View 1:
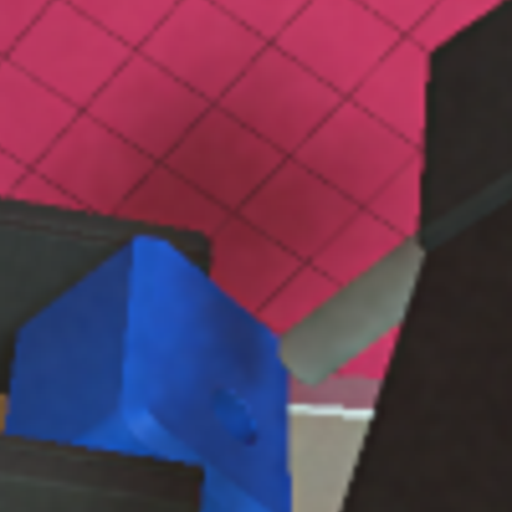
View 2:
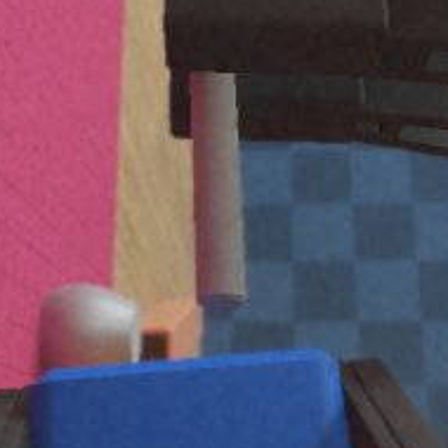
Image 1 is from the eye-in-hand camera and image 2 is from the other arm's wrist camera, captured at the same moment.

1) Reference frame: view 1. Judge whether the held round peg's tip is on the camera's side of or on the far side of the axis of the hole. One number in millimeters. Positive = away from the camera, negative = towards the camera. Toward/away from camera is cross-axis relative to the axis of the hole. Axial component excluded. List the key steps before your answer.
View 1: tip at (296, 362), hole at (234, 415)
View 2: tip at (221, 305), hole at (222, 384)
Let g be the gap along the axis, d the offset away from view 1's camera, and s the offset downward in view 1
s ≈ -0.5 mm
In view 1 it looks 6.7 mm out along the axis: 0.9 g + 0.44 d = 6.7
In view 2 it looks 0.6 mm across the axis (right is positive): -0.88 d + 0.47 s = 0.6
Solving: g = 7.9 mm, d = -0.9 mm
Answer: -0.9
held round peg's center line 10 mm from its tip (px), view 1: (382, 296)
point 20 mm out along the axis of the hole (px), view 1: (411, 285)
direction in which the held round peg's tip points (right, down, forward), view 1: [-0.73, 0.57, 0.38]
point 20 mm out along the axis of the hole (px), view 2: (206, 205)
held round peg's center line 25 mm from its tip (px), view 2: (213, 95)
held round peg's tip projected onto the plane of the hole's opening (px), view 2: (228, 381)
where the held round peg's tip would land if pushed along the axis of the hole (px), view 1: (227, 413)

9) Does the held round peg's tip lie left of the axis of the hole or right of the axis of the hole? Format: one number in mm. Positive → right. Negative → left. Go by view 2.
0.6
